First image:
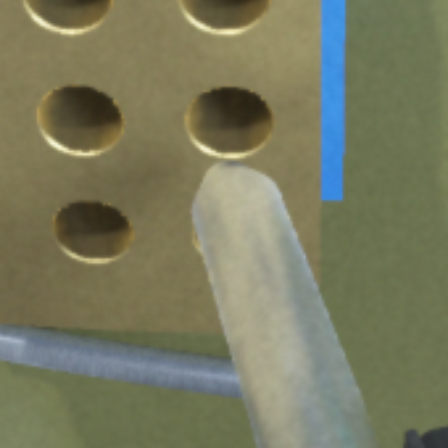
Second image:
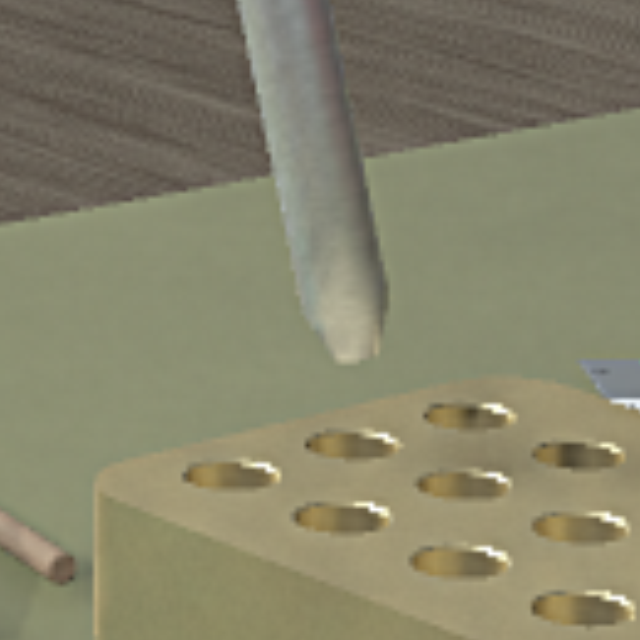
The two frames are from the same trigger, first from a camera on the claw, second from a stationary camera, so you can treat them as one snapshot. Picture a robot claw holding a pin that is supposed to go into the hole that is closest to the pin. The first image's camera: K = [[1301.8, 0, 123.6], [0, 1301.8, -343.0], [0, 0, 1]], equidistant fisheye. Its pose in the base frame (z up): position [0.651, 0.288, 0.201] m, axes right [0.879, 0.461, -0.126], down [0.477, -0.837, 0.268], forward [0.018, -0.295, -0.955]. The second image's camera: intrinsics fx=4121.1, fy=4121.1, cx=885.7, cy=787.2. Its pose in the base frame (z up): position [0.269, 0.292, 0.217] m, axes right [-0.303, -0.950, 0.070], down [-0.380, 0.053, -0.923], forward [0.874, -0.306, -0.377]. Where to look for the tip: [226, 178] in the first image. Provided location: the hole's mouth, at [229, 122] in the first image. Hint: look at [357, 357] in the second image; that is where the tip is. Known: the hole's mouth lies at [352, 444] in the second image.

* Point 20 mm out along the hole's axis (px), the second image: [356, 265]
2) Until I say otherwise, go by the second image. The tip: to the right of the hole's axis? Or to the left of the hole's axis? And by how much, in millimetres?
0.3 mm right
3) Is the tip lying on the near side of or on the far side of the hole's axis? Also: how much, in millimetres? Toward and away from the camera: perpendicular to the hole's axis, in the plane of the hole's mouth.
0.6 mm to the far side
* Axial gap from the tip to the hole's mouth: 9.7 mm
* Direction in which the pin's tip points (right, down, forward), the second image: [0.16, 0.94, 0.28]
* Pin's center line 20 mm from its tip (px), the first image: [264, 288]
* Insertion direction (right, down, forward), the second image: [-0.07, 0.92, 0.38]
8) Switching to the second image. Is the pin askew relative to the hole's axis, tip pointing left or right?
Right
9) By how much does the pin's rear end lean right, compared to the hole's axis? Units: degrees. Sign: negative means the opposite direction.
-12.7
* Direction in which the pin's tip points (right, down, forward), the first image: [-0.11, -0.17, 0.98]
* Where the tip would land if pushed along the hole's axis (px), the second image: [355, 443]
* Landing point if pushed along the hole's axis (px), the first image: [231, 126]
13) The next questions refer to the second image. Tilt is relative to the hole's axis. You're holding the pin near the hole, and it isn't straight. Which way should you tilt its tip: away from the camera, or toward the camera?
away
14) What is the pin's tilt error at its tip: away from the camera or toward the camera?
The tip is off by 7.1° toward the camera.
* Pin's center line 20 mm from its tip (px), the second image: [319, 173]
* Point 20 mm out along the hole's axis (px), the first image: [218, 235]
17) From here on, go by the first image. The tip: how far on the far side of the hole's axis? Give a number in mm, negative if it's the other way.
0.6
